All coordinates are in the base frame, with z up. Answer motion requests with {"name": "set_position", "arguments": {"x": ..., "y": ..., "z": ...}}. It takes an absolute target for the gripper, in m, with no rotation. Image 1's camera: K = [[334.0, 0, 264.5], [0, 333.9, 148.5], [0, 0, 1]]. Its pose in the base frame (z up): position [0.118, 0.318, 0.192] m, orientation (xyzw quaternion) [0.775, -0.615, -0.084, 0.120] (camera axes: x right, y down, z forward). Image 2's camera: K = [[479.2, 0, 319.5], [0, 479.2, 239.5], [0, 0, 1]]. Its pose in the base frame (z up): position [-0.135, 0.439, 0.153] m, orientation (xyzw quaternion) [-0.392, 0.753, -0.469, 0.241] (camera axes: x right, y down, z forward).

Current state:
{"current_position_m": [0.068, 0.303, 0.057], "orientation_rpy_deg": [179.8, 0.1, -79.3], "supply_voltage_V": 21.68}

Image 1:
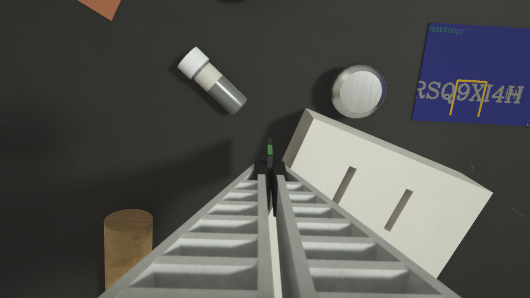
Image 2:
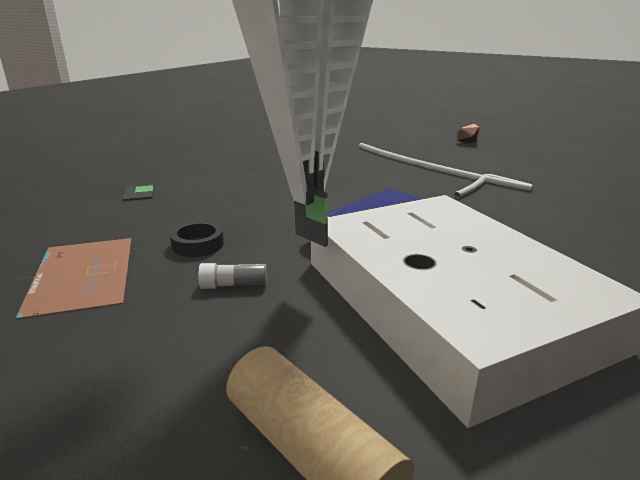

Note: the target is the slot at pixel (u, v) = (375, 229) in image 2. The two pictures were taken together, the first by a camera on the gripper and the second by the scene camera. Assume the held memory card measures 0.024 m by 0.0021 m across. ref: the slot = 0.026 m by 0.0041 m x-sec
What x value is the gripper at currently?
0.068

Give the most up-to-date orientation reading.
[179.8, 0.1, -79.3]
